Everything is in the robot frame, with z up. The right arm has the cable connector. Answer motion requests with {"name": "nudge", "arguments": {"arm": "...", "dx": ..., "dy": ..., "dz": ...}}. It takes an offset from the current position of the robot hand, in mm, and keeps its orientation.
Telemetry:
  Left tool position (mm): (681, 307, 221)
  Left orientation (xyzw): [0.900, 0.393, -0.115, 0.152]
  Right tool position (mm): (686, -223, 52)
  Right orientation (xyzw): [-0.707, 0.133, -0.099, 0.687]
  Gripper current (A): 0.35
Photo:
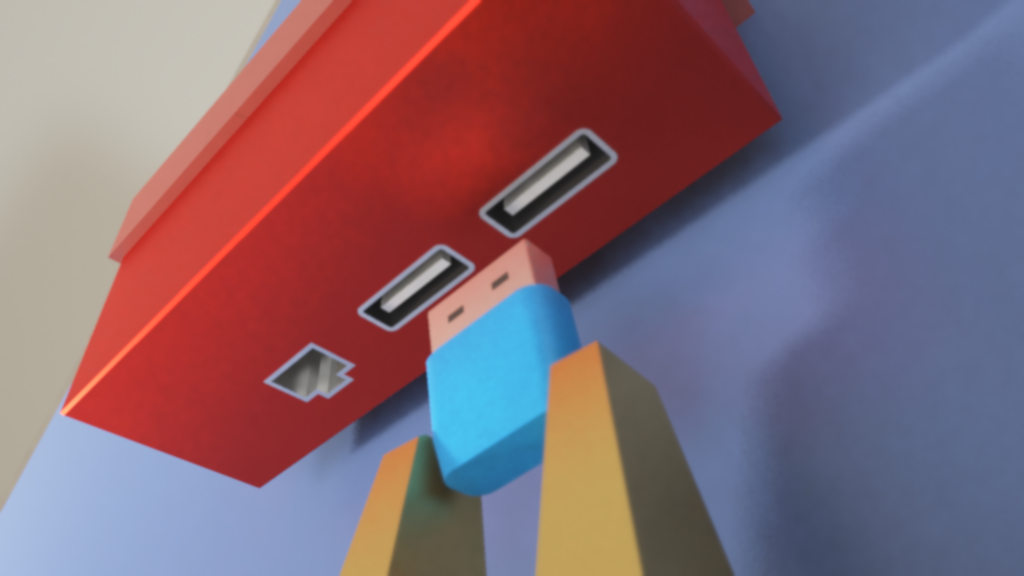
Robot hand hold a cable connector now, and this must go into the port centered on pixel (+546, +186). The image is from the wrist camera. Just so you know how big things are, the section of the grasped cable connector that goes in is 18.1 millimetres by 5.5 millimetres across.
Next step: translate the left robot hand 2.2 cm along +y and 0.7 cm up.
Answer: {"name": "nudge", "arguments": {"arm": "left", "dx": 0, "dy": 22, "dz": 7}}
